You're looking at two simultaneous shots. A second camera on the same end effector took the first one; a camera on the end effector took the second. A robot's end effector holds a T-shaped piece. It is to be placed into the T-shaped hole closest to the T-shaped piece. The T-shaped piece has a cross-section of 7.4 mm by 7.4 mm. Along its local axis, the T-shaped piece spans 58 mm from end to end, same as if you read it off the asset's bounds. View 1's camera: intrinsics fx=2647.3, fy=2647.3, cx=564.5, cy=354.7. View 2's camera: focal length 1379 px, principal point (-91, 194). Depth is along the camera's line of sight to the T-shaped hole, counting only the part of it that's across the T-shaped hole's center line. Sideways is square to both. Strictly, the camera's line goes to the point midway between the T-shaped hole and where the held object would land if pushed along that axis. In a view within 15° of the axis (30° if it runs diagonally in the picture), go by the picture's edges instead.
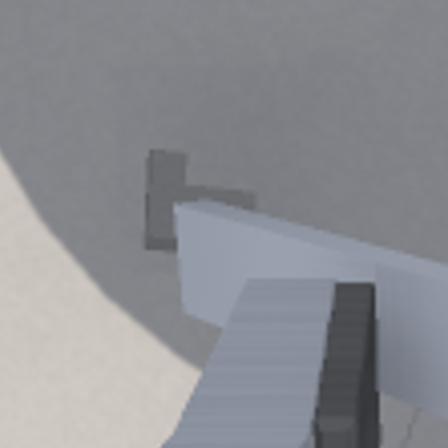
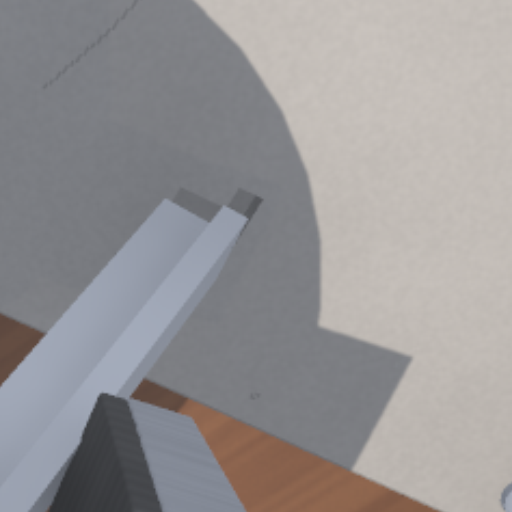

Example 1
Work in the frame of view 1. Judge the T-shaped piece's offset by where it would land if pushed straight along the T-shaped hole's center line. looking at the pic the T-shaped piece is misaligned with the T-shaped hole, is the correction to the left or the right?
to the left
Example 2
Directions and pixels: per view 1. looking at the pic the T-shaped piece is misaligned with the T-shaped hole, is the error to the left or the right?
to the right
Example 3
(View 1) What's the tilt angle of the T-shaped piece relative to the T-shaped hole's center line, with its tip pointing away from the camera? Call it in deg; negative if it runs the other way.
+24.0
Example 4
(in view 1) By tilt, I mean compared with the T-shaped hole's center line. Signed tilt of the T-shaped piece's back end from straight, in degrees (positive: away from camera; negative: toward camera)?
-24.0°
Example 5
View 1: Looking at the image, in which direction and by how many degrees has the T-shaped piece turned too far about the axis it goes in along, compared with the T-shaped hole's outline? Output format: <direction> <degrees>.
counterclockwise 6.9
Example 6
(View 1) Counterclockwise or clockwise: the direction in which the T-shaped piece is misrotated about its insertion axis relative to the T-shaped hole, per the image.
counterclockwise
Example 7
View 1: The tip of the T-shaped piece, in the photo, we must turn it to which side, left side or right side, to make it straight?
right
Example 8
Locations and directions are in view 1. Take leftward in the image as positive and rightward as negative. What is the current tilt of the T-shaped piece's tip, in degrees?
19.0°
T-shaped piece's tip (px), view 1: (230, 251)
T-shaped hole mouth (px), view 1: (200, 205)
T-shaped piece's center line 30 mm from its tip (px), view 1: (397, 305)
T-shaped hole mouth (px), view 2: (208, 215)
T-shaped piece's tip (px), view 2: (195, 228)
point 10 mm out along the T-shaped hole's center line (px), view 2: (228, 258)
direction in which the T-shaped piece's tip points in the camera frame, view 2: [0.51, -0.42, 0.75]
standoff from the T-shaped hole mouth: 6.7 mm
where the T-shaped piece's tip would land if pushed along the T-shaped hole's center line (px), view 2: (183, 201)
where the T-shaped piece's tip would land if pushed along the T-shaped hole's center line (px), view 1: (240, 212)
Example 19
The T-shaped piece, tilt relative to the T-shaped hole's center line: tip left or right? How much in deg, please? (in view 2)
right, 29.4 degrees
